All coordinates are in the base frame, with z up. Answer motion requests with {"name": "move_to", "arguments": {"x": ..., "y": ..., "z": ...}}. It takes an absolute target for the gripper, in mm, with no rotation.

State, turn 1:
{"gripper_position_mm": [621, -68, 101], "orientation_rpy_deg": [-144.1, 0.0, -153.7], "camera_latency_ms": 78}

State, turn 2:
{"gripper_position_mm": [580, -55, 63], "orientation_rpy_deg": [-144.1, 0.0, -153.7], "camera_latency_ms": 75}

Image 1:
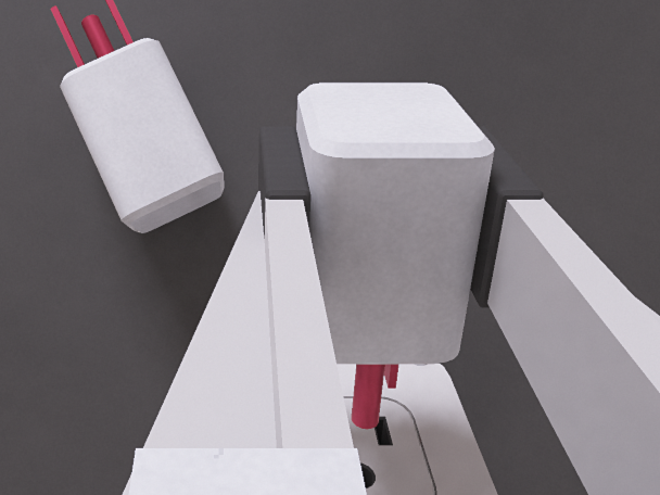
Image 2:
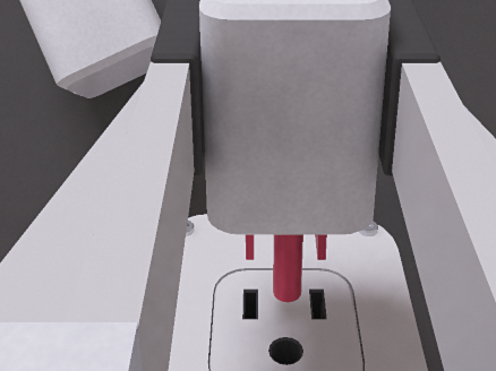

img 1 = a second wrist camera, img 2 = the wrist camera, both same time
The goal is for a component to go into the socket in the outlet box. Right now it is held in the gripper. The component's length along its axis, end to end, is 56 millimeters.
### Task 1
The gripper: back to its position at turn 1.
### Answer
{"name": "move_to", "arguments": {"x": 621, "y": -68, "z": 101}}
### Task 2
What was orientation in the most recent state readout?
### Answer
[-144.1, 0.0, -153.7]
